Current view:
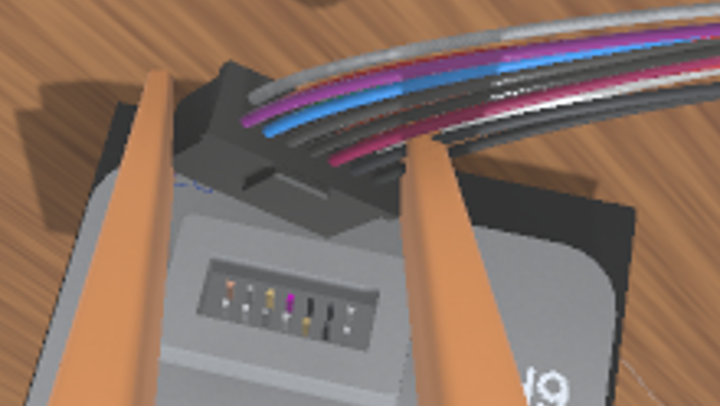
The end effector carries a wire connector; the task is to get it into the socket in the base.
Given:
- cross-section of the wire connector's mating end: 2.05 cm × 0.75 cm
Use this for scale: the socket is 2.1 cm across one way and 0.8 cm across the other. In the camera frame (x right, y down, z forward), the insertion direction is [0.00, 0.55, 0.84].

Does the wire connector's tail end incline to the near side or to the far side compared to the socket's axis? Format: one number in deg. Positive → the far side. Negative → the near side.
-12

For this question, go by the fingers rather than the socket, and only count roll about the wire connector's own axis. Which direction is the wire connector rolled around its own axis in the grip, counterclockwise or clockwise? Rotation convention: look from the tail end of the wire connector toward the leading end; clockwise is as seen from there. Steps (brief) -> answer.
Across its leading end, its midline runs from (167, 133) to (334, 206)
Square in the fingers, that would run from (163, 160) to (337, 180)
So it's rolled about 17° clockwise
Final answer: Clockwise

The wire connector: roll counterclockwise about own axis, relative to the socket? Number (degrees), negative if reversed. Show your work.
Across its leading end, its midline runs from (167, 133) to (334, 206)
Matched to the socket, that would run from (166, 135) to (334, 204)
So it's rolled about 1° clockwise
Final answer: -1

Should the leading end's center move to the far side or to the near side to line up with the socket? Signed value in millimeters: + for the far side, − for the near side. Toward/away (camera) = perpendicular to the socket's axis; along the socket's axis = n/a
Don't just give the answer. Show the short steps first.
Leading end at (252, 170), socket at (288, 301)
Gap along the axis ≈ 29.9 mm
Pushed straight in, it lands at (254, 277)
Its miss has a component of 24.8 px to the far side
Scale that way ≈ 7.9 px/mm
Offset = 24.8 / 7.9 = 3.1 mm
Final answer: -3.1
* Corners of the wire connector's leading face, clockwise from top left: (177, 101), (342, 175), (325, 239), (157, 166)
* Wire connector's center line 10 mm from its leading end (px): (294, 149)
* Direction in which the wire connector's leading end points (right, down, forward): [-0.44, 0.33, 0.84]
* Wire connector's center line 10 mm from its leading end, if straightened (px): (251, 128)
